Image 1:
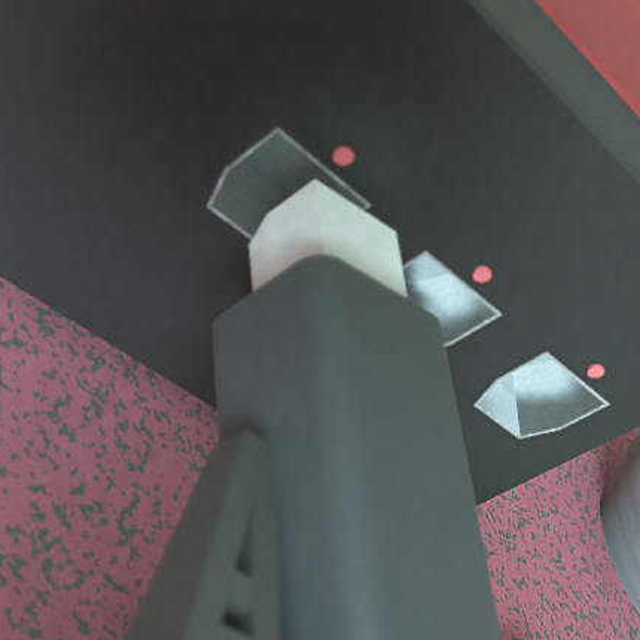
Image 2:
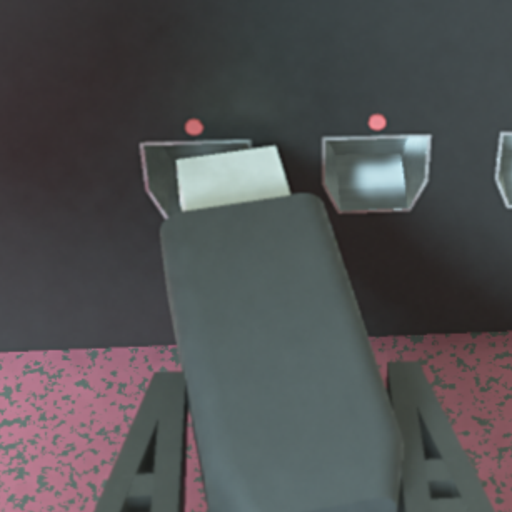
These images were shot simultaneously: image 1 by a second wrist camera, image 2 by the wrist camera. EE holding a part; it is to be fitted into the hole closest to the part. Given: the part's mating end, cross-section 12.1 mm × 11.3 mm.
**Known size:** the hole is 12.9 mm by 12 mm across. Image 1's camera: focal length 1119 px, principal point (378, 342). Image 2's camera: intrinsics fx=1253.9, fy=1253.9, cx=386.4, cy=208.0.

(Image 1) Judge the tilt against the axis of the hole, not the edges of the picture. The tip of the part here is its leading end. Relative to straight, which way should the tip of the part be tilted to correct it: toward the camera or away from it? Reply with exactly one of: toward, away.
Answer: away

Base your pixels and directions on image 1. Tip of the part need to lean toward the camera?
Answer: No

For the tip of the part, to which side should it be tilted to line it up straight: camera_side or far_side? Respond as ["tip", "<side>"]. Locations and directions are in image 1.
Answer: ["tip", "far_side"]

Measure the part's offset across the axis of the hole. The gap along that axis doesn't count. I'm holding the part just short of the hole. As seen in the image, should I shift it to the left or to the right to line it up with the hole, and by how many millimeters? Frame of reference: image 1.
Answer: To the left, 3.8 mm

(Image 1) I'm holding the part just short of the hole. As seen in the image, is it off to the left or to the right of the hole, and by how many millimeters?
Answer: To the right, 3.8 mm

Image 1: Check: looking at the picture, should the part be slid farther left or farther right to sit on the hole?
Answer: Farther left

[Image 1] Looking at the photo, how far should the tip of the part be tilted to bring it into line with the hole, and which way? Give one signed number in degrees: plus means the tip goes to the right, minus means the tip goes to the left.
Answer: 7°

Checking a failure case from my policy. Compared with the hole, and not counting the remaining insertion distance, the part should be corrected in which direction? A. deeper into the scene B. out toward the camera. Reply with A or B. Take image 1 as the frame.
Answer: B

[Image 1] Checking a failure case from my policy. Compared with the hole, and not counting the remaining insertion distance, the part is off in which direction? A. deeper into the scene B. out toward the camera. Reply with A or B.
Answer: A

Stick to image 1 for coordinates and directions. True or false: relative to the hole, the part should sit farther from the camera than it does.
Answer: False
